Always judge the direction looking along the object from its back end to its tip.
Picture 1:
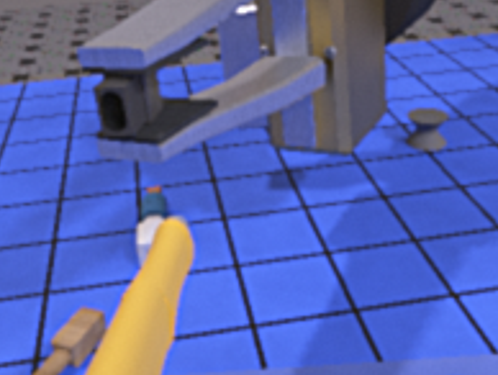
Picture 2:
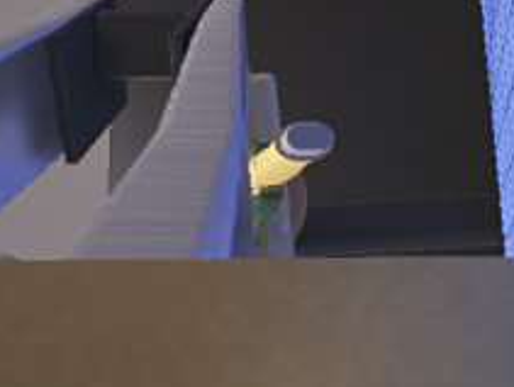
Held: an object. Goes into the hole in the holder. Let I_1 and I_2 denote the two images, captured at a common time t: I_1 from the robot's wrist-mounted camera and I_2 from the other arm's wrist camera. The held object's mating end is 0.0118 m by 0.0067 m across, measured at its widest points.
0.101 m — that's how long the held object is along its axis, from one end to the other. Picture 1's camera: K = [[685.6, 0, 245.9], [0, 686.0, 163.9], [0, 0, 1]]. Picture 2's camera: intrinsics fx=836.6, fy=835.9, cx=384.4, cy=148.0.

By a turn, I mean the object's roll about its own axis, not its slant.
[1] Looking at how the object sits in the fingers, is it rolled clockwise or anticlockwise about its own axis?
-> Anticlockwise
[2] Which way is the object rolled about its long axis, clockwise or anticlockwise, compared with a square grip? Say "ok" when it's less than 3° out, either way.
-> Anticlockwise
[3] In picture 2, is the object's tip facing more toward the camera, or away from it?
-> Toward
